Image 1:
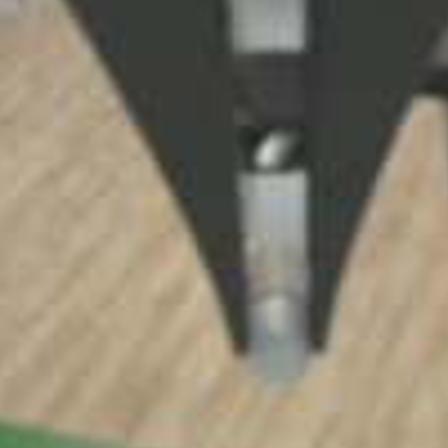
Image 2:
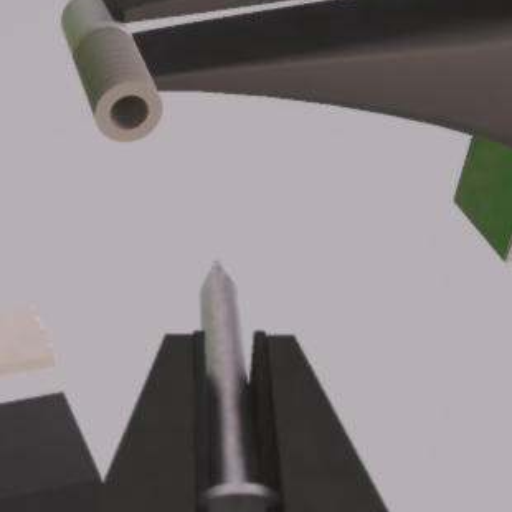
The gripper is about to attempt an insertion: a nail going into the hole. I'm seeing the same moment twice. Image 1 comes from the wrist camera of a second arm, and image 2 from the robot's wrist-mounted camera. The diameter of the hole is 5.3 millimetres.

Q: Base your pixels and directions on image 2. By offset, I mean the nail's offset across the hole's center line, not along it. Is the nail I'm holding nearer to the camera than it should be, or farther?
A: It's farther than it should be.
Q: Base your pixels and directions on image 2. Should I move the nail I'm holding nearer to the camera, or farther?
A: I should move it nearer.
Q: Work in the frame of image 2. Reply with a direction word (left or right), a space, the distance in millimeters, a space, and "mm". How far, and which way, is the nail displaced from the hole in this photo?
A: right 2.6 mm
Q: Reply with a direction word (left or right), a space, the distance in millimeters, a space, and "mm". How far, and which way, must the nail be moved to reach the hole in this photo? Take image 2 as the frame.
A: left 2.6 mm
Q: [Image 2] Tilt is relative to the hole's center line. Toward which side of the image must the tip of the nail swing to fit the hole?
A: Left
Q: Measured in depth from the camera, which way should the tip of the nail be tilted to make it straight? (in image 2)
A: Toward the camera
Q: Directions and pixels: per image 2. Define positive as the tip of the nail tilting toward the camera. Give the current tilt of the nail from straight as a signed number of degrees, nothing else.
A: -14
